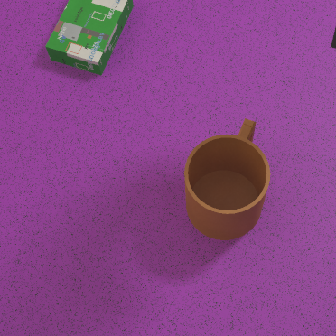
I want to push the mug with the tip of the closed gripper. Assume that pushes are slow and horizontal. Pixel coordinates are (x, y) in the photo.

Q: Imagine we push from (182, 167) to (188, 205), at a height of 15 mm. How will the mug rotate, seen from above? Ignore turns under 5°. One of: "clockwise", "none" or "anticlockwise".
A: anticlockwise
